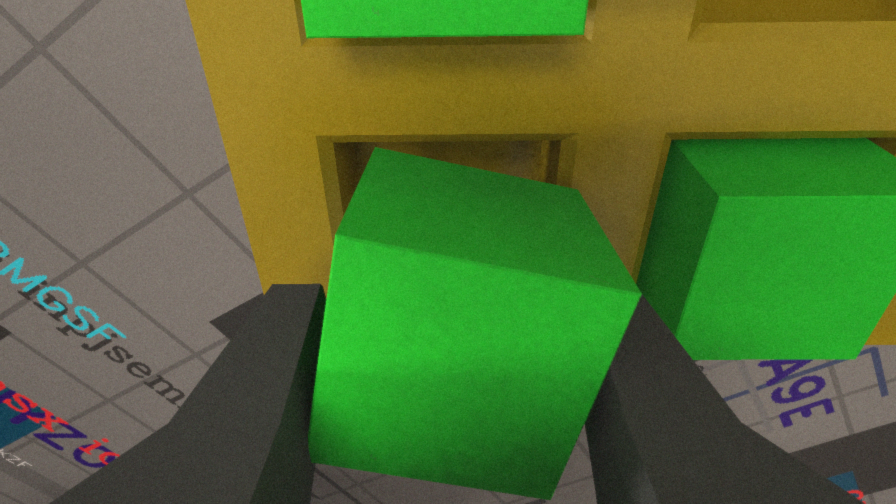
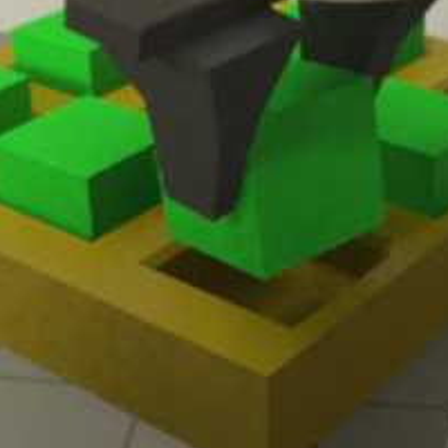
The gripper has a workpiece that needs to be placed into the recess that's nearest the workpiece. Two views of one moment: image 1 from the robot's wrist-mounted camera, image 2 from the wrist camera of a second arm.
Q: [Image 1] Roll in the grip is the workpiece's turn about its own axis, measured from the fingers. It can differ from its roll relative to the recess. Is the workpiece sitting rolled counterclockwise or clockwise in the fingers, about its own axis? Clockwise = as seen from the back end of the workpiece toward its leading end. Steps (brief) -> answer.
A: Across its leading end, its midline runs from (360, 239) to (547, 276)
Square in the fingers, that would run from (359, 258) to (551, 257)
So it's rolled about 13° clockwise
Final answer: Clockwise
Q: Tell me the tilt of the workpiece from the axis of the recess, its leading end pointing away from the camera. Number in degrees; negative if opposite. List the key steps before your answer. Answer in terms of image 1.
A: If it were straight, the workpiece would be seen about 36° from end-on
It's seen about 27° from end-on
Its back end leans 36 - 27 = 9° towards the camera, so its leading end points away from the camera
Final answer: +9
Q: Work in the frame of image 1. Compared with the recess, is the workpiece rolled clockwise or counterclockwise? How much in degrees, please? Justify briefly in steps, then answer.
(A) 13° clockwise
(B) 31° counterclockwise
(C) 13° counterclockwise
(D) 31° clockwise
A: Across its leading end, its midline runs from (360, 239) to (547, 276)
Matched to the recess, that would run from (359, 258) to (551, 257)
So it's rolled about 13° clockwise
Final answer: A
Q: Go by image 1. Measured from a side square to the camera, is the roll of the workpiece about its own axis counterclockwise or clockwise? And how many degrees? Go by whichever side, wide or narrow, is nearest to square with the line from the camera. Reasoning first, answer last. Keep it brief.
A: Across its leading end, its midline runs from (360, 239) to (547, 276)
Square to the camera, that would run from (359, 259) to (551, 256)
So it's rolled about 13° clockwise
Final answer: 13° clockwise
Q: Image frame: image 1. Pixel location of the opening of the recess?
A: (447, 242)
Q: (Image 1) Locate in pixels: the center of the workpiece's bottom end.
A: (455, 258)
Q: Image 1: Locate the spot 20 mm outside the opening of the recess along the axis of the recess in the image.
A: (447, 323)
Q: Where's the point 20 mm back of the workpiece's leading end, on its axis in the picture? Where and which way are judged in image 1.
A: (456, 329)
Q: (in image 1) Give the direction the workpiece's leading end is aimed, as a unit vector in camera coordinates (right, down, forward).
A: [0.01, -0.45, 0.90]
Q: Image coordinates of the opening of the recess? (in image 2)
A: (273, 253)
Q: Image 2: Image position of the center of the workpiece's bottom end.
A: (276, 230)
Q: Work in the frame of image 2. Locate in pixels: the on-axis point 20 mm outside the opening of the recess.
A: (273, 165)
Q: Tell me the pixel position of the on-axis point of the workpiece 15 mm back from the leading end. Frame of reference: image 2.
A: (267, 161)
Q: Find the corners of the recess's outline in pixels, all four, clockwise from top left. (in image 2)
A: (150, 261), (258, 195), (393, 245), (291, 321)
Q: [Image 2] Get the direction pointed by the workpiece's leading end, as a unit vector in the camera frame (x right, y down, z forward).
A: [0.13, 0.86, 0.49]
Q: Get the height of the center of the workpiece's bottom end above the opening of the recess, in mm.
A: 4.7
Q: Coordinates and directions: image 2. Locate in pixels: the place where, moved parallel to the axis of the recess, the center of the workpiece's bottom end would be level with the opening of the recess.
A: (276, 250)
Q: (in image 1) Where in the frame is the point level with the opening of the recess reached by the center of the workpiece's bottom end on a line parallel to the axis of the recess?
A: (455, 241)
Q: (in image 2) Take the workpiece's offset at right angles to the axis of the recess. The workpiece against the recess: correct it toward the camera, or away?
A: toward the camera
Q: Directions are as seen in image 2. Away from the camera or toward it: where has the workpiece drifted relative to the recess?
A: Away from it
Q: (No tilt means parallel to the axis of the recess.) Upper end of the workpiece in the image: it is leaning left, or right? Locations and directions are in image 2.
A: left
